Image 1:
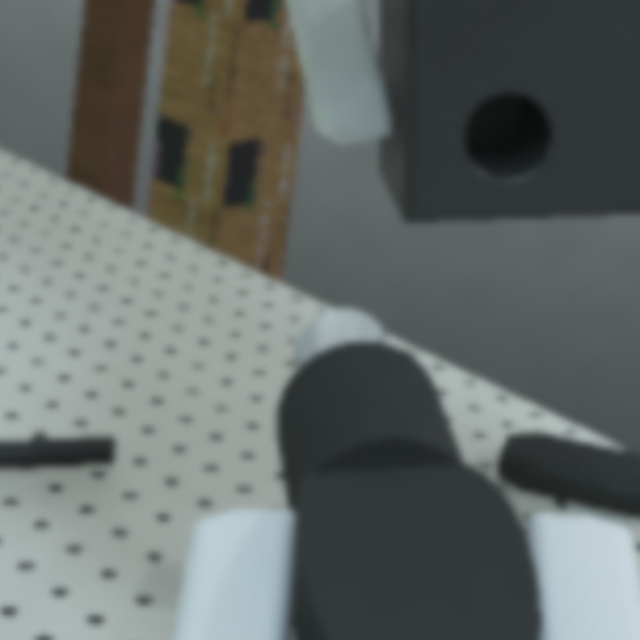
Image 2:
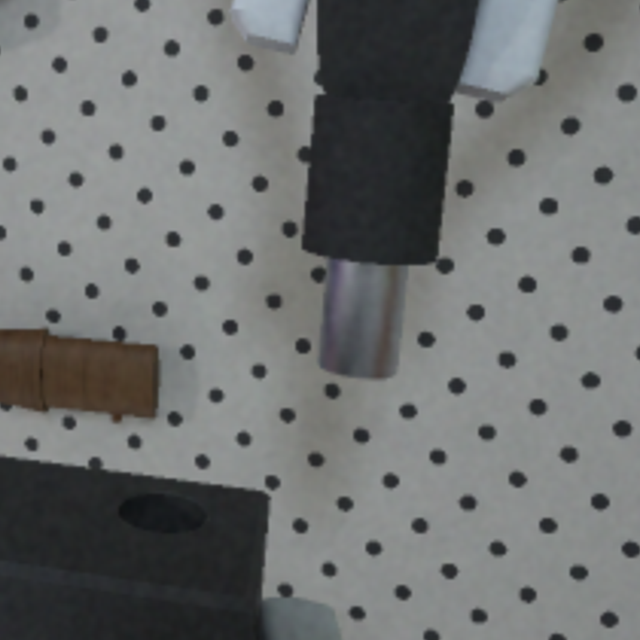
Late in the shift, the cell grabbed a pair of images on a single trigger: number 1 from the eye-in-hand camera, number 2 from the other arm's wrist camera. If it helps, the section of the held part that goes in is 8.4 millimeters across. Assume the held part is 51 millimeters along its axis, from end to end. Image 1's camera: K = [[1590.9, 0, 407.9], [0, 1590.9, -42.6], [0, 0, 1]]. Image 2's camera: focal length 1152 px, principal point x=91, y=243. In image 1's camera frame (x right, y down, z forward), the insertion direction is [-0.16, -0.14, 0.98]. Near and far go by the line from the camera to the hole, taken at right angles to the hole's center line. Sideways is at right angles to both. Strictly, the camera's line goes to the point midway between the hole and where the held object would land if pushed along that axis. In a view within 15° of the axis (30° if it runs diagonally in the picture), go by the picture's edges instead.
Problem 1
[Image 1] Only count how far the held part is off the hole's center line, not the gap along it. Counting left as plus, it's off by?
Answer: 23 mm

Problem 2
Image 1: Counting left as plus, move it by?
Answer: -23 mm

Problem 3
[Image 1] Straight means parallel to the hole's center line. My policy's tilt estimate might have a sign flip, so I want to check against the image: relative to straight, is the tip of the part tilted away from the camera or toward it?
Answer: The tip is tilted toward the camera.

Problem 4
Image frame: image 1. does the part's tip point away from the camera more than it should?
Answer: no

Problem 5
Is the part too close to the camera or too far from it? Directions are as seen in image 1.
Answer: Too far

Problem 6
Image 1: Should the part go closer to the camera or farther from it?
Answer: Closer
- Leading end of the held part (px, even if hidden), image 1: x=340, y=350
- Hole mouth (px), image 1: x=508, y=137
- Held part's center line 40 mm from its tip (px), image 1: x=411, y=619
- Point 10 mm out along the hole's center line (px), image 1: x=532, y=164
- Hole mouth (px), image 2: x=162, y=510
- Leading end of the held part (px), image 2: x=357, y=369
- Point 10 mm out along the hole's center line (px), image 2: x=169, y=414
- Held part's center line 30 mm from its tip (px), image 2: x=385, y=85
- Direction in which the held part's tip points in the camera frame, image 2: [-0.06, 0.99, 0.16]
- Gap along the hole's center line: 11 mm
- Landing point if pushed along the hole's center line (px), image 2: x=346, y=468
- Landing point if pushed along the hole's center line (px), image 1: x=327, y=305
